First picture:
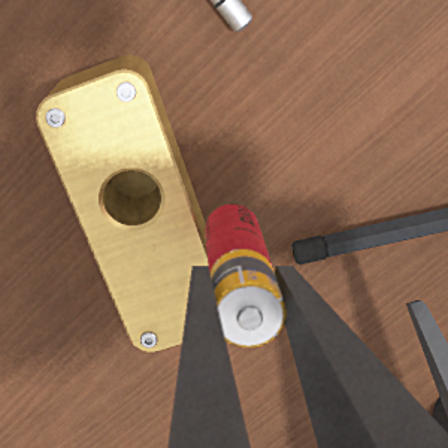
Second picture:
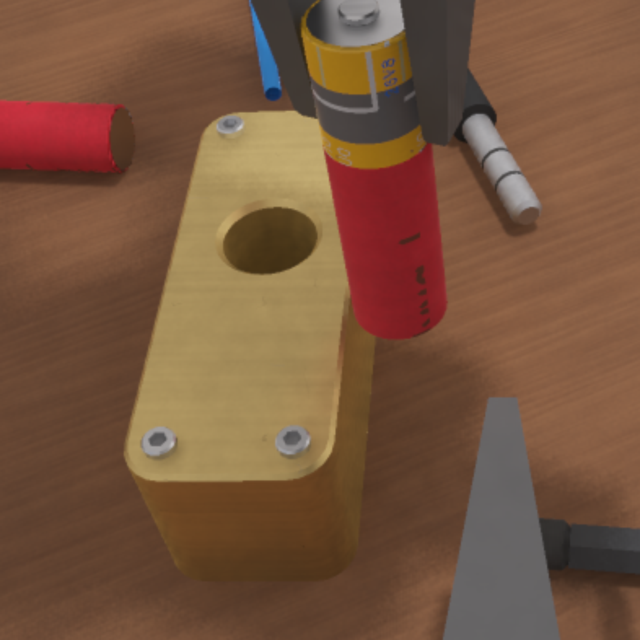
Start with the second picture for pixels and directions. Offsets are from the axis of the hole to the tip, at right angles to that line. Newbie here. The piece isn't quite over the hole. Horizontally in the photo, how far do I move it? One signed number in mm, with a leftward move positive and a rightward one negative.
+18.2 mm

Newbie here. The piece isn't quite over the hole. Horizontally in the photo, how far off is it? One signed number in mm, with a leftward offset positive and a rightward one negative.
-18.2 mm

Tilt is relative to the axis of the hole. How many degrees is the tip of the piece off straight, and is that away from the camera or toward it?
2°, toward the camera

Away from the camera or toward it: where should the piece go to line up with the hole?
Away from it

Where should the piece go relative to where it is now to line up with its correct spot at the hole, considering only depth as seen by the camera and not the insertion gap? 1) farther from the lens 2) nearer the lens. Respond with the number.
1
